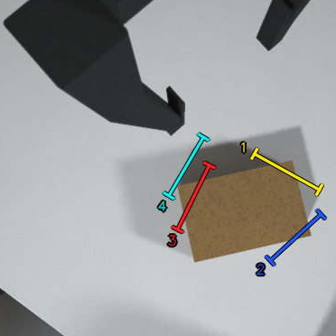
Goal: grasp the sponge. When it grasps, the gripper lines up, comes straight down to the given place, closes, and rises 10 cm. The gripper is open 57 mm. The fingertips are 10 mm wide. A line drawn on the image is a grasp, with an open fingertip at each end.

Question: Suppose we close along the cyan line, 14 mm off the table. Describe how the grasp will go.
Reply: A finger catches its edge, and pushes it aside.
